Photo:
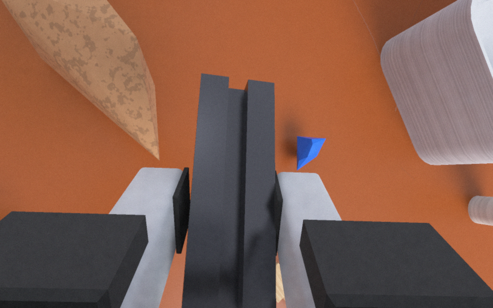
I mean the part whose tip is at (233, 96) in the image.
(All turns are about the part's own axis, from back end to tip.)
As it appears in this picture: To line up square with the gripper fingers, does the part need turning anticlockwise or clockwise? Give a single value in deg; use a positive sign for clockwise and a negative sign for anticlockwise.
-9
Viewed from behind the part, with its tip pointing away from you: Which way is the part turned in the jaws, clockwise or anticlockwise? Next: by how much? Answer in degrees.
Clockwise, 9°
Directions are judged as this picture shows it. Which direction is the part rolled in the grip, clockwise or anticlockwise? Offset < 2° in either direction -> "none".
Clockwise
